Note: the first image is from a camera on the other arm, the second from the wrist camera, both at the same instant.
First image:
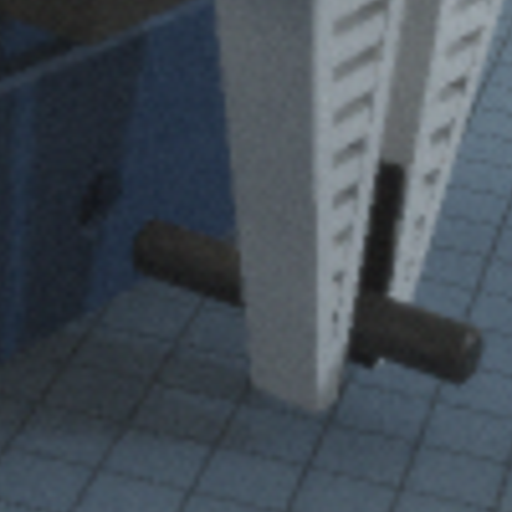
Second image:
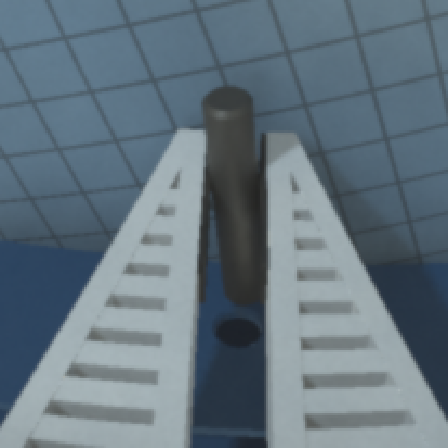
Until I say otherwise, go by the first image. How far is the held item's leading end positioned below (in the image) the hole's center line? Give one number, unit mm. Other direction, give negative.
+2
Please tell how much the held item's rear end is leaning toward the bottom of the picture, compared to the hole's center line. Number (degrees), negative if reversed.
-2.0
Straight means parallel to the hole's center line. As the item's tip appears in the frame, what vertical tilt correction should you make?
Tip tilted up
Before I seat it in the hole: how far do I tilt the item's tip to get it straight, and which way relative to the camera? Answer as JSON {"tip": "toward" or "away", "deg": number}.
{"tip": "away", "deg": 3.2}
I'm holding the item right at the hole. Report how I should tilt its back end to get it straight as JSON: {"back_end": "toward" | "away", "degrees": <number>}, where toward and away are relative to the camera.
{"back_end": "toward", "degrees": 3.2}
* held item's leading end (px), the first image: [142, 244]
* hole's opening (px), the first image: [100, 203]
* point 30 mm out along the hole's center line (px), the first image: [346, 297]
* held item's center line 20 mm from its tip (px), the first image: [312, 302]
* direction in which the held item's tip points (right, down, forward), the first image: [-0.86, -0.30, 0.41]
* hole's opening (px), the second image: [238, 327]
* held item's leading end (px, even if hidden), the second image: [244, 291]
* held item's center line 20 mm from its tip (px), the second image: [236, 201]
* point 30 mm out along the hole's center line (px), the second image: [240, 193]
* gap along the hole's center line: 6 mm
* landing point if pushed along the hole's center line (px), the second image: [244, 315]
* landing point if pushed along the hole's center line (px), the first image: [94, 225]
